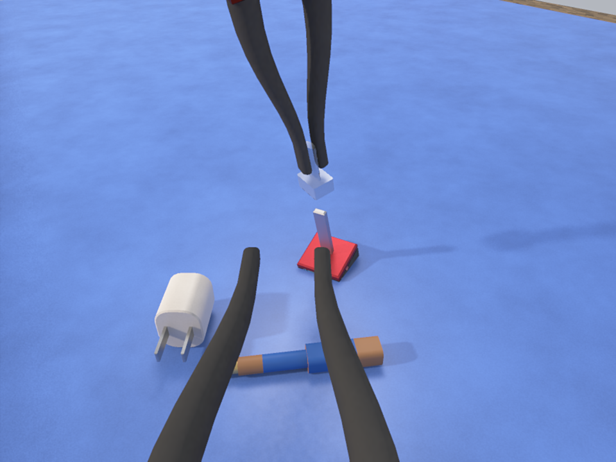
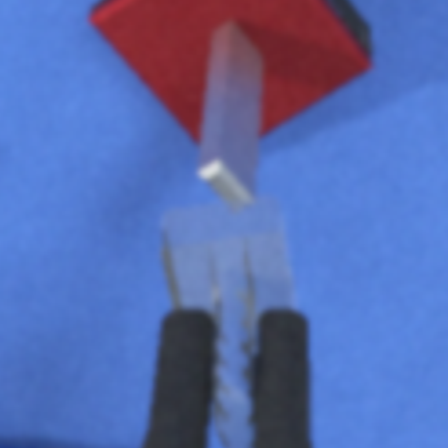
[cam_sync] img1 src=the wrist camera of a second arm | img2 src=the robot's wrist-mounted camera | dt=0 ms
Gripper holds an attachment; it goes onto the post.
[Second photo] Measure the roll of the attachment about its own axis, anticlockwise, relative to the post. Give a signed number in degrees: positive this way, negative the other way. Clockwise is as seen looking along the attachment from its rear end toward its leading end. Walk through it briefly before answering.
Across its leading end, its midline runs from (175, 274) to (289, 258)
Matched to the post, that would run from (187, 295) to (278, 236)
So it's rolled about 28° clockwise
So: -28
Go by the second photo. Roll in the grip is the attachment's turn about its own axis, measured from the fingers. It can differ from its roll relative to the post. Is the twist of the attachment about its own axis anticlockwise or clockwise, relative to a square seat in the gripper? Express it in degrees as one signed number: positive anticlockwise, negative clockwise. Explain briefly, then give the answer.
Across its leading end, its midline runs from (175, 274) to (289, 258)
Square in the fingers, that would run from (174, 267) to (289, 264)
So it's rolled about 8° anticlockwise
So: 8
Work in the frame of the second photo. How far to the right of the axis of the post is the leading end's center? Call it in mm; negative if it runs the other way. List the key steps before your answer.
Leading end at (232, 266), post at (226, 191)
Gap along the axis ≈ 16.8 mm
Pushed straight on, it lands at (238, 184)
Its miss has a component of 10.9 px to the right
Scale that way ≈ 8.47 px/mm
Offset = 10.9 / 8.47 = 1.3 mm
So: 1.3
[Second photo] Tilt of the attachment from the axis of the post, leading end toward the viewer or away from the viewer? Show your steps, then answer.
If it were straight, the attachment would be seen about 35° from end-on
It's seen about 31° from end-on
Its rear end leans 35 - 31 = 4° toward the viewer, so its leading end points away from the viewer
So: Away
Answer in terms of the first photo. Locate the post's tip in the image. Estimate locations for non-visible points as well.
(319, 210)
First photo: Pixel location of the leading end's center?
(316, 188)
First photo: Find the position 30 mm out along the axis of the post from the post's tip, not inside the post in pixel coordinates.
(311, 172)
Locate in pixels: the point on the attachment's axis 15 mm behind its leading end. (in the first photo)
(313, 166)
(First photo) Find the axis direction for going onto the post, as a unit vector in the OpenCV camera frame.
[0.15, 0.63, 0.76]
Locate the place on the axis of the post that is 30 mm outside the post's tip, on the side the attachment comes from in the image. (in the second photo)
(214, 347)
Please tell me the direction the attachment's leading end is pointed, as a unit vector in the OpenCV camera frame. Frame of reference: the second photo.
[-0.05, -0.51, 0.86]
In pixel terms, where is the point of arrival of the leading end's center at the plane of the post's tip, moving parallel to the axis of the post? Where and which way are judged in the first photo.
(320, 208)
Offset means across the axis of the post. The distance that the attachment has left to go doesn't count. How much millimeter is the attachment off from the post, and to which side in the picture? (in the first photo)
1.0 mm to the right
